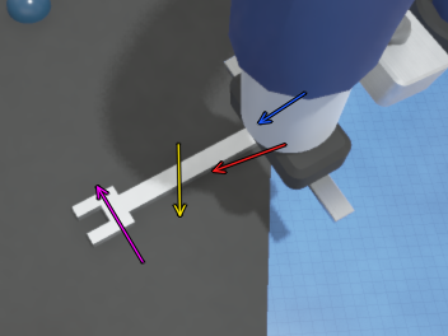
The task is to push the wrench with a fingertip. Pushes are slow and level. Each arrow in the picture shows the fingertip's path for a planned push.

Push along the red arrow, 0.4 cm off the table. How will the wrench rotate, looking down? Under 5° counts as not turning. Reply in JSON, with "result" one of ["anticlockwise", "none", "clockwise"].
{"result": "none"}
